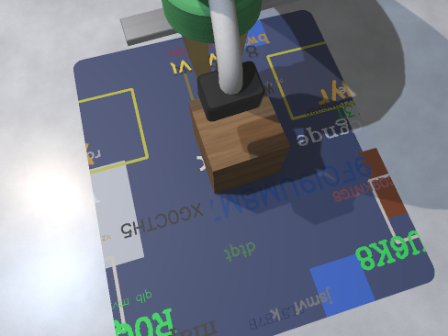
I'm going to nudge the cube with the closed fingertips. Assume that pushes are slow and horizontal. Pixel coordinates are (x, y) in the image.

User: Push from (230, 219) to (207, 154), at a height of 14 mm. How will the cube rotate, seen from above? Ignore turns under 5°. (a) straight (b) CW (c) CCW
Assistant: b
